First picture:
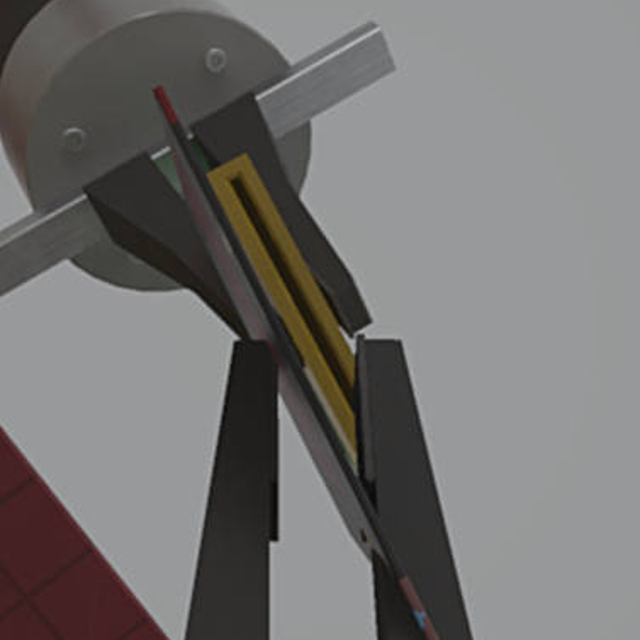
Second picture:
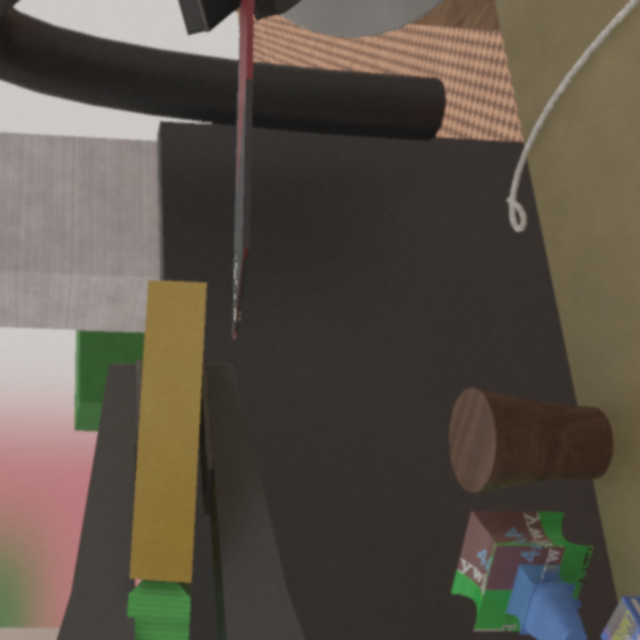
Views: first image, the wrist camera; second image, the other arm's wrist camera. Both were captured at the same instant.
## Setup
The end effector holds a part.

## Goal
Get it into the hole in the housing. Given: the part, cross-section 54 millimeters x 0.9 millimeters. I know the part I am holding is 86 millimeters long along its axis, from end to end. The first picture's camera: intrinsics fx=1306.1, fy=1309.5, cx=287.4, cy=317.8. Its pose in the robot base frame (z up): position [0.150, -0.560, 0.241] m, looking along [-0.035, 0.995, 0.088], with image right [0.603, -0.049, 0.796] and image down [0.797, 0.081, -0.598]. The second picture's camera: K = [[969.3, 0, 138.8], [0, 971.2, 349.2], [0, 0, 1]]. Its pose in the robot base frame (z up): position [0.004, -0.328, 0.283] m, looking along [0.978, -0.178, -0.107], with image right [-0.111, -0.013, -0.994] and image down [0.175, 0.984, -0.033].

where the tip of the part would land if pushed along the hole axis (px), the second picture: (237, 337)
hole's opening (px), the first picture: (316, 332)
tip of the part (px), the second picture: (239, 302)

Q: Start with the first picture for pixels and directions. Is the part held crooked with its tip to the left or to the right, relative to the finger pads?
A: left

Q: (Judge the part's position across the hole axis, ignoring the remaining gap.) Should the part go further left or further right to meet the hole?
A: right
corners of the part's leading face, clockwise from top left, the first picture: (193, 221), (198, 219), (349, 521), (344, 524)
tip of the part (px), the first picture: (271, 371)
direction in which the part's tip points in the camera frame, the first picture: [-0.04, 0.05, 1.00]

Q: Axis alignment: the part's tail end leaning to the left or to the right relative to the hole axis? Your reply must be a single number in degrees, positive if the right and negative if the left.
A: 2

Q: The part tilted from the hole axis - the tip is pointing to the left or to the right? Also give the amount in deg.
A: left, 2°
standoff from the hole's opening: 5.5 mm

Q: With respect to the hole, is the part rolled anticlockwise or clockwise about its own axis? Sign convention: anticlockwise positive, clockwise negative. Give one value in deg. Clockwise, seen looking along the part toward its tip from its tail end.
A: -1

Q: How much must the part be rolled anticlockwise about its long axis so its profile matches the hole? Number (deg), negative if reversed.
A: 1
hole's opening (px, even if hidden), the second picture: (178, 331)
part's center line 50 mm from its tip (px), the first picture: (282, 369)

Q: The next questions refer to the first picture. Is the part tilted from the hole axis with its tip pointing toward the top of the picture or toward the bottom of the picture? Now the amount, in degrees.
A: 0°

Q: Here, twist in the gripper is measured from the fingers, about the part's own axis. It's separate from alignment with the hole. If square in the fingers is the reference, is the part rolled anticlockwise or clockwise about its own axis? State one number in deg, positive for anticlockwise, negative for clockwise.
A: 26
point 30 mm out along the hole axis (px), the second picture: (188, 145)

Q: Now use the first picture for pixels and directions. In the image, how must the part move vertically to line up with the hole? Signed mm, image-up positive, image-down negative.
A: +6.1 mm

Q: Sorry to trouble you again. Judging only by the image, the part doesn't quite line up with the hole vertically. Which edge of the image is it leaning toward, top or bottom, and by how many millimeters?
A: Bottom, 6.1 mm
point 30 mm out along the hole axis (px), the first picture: (323, 323)
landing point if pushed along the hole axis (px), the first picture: (271, 371)
